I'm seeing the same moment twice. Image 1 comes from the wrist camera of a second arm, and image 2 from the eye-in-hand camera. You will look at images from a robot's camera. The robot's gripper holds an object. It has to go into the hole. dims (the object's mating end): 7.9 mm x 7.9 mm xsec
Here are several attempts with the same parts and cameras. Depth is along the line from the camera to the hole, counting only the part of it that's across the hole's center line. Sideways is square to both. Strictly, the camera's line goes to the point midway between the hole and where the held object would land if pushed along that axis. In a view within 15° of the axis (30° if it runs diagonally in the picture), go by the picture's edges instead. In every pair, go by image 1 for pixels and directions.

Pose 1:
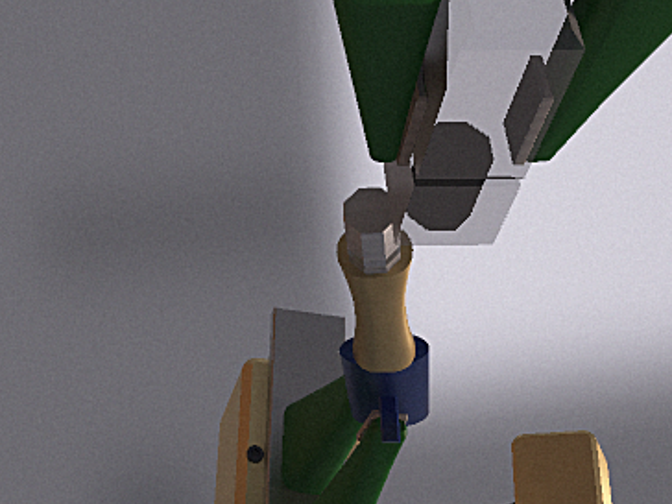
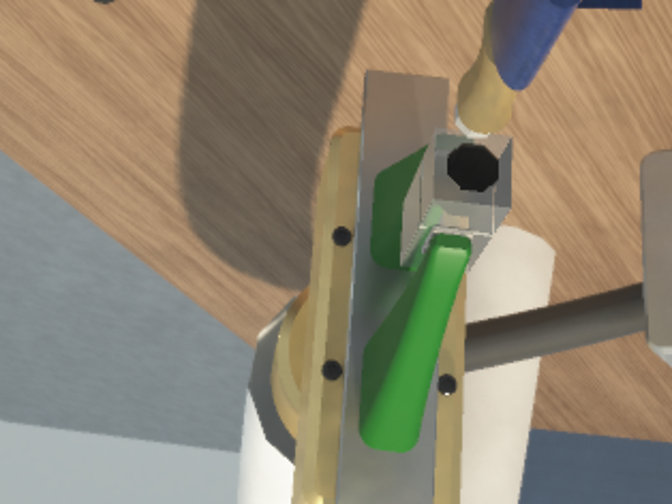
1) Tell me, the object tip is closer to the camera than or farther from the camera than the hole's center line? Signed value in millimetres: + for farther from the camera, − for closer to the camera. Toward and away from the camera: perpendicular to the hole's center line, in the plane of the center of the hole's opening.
-4
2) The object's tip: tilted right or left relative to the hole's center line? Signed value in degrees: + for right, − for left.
-9.0

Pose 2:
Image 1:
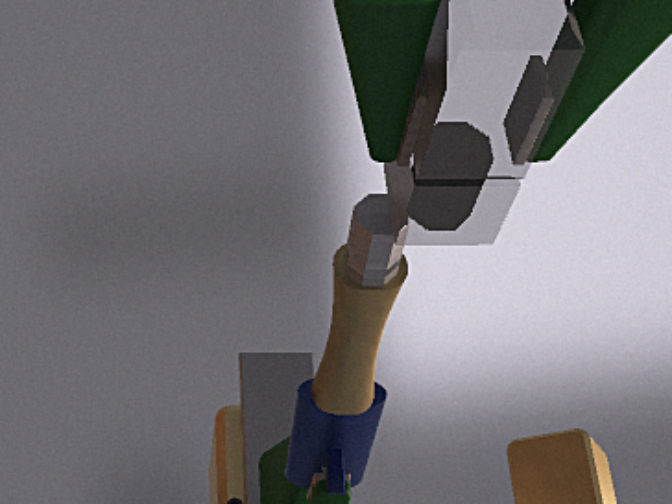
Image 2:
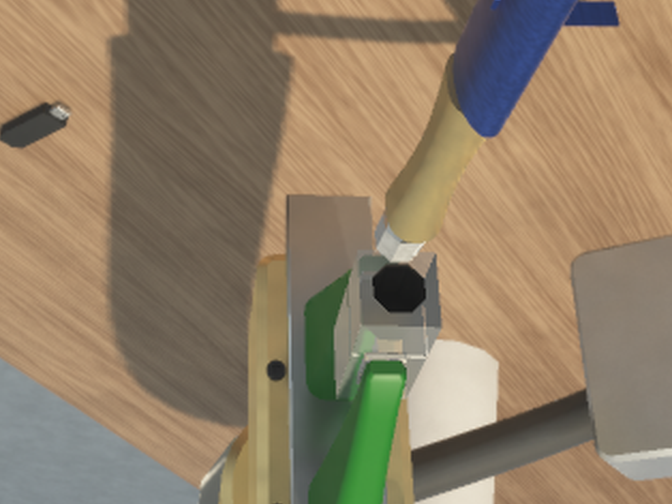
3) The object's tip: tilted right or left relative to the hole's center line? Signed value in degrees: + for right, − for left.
-2.5

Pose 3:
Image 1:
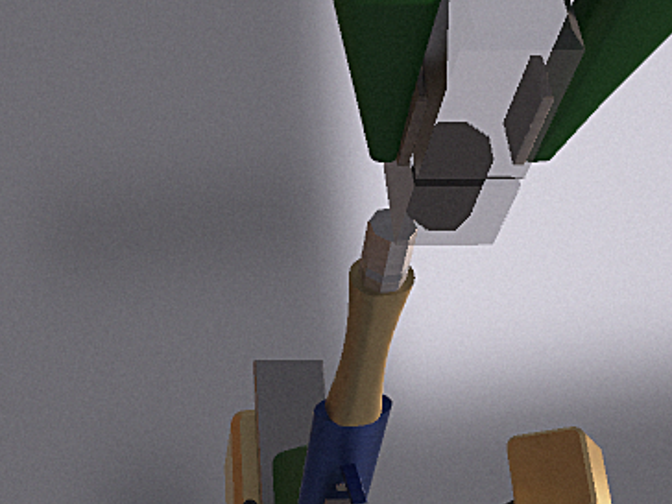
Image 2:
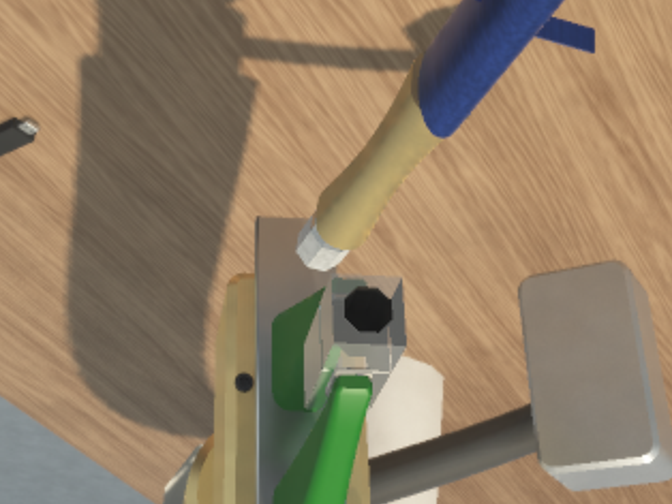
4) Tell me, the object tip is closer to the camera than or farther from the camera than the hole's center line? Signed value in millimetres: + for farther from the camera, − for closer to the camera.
12
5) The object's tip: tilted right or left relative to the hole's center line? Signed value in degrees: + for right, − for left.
-3.8
